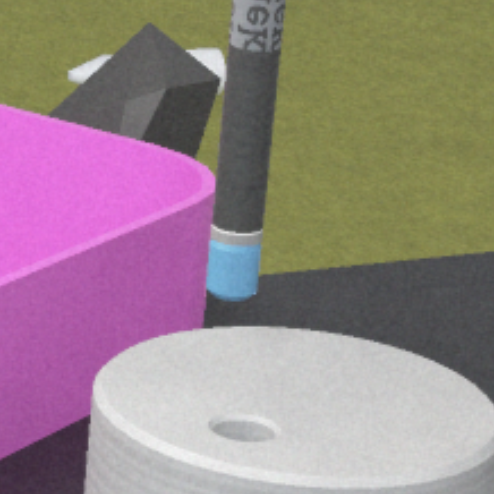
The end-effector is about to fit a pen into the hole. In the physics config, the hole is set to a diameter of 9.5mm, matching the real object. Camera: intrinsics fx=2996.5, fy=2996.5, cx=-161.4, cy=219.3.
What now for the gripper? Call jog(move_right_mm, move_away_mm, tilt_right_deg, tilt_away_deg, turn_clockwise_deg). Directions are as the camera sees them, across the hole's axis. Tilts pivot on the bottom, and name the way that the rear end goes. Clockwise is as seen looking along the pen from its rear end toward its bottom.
jog(4.0, 2.1, 0, 0, 0)
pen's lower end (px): (230, 294)
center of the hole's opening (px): (244, 427)
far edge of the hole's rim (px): (245, 415)
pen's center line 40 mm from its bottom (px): (255, 34)
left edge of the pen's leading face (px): (212, 292)
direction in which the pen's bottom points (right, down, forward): [-0.05, 0.95, 0.32]
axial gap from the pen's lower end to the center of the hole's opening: 22 mm
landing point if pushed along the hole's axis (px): (217, 430)
